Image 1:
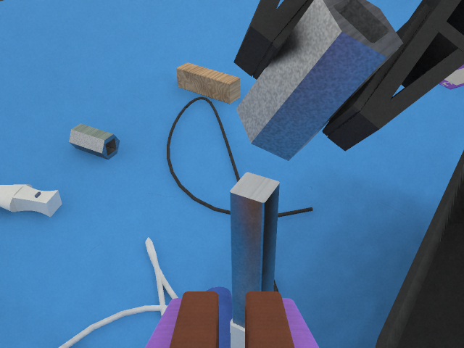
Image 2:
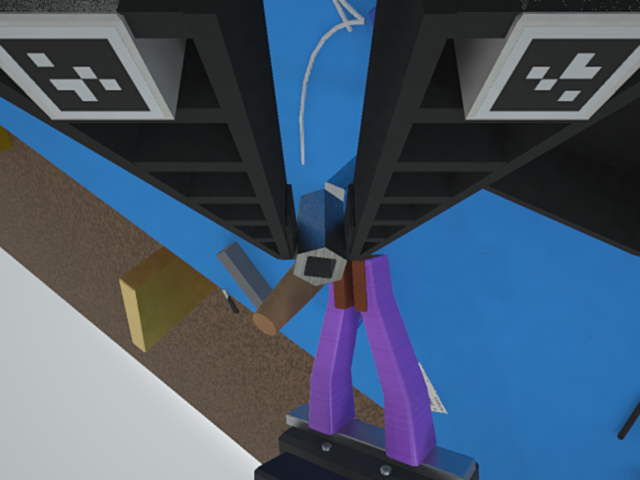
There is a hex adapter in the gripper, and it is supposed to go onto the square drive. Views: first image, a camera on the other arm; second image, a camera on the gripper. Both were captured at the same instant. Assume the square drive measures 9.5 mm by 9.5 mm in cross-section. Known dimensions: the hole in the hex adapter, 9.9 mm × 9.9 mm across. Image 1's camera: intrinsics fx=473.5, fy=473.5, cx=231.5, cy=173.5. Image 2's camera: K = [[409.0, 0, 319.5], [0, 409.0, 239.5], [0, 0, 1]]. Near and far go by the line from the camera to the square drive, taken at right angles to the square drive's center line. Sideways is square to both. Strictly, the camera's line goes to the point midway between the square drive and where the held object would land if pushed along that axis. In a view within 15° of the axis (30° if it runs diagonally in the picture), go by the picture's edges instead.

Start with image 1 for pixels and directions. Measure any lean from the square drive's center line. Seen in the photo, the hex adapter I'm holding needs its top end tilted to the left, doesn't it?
Yes
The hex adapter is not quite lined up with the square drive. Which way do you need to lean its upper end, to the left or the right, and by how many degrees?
To the left, 29°
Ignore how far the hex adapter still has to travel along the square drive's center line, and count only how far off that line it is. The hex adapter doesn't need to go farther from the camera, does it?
No, it doesn't.
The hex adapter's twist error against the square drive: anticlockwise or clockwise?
The twist error is clockwise.
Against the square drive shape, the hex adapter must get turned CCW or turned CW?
CCW
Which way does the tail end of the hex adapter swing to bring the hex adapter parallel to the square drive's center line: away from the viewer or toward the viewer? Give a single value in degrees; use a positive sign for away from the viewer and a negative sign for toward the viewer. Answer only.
14
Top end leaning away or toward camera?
toward
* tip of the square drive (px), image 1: (255, 186)
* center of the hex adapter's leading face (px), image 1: (271, 127)
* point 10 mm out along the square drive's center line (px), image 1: (255, 152)
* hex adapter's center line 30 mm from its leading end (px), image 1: (354, 28)
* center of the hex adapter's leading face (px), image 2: (319, 207)
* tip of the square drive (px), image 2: (334, 194)
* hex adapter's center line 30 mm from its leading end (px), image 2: (319, 262)
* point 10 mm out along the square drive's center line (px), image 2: (321, 206)
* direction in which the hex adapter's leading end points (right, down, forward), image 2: [0.00, -0.68, 0.73]
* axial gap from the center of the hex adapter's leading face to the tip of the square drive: 15 mm
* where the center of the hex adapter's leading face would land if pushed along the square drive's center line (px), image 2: (339, 189)
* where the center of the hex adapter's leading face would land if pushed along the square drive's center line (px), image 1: (269, 180)
